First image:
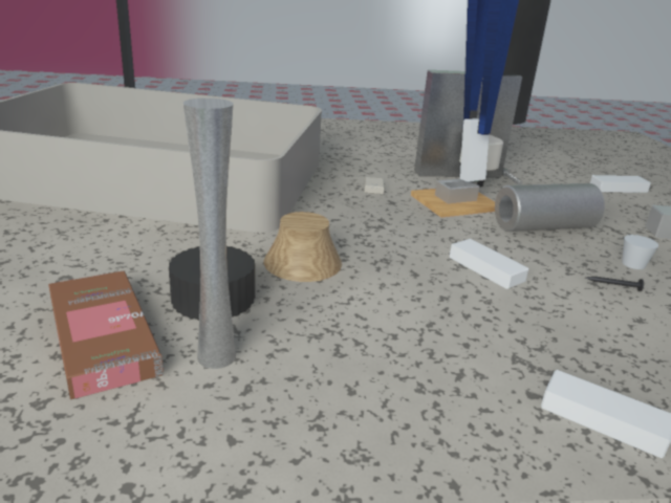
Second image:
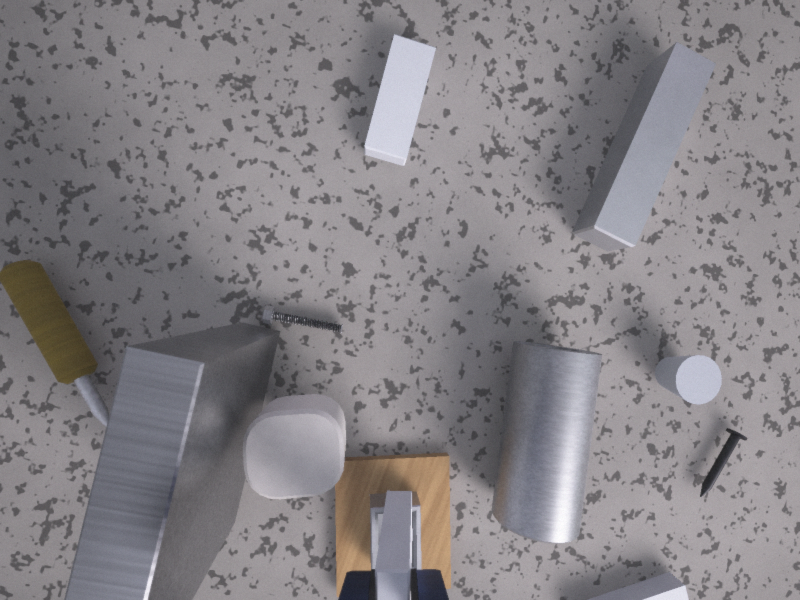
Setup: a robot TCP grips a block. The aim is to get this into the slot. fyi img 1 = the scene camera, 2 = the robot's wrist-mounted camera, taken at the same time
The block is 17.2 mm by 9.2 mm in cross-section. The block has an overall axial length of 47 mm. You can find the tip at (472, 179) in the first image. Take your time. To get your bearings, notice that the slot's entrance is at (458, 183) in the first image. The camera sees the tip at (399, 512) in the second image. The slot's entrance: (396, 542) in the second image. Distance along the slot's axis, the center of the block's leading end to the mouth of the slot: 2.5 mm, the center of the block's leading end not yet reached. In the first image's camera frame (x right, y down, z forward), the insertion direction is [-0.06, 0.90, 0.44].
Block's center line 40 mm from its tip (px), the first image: (476, 128)
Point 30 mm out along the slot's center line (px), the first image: (464, 146)
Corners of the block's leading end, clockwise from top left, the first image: (461, 179), (478, 177), (484, 179), (467, 181)
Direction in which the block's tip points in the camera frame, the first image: [0.01, 0.94, 0.33]
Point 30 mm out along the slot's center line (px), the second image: (404, 595)
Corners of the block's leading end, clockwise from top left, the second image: (388, 491), (410, 491), (410, 533), (389, 533)
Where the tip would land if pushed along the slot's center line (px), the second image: (399, 509)
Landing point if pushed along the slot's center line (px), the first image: (472, 182)
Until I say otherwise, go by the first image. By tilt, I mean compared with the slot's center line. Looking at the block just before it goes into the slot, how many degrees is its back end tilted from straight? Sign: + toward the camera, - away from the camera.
-5°
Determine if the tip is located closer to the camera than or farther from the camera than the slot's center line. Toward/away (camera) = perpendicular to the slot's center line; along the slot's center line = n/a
Farther
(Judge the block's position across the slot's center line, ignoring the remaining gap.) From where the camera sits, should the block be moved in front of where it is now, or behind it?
in front
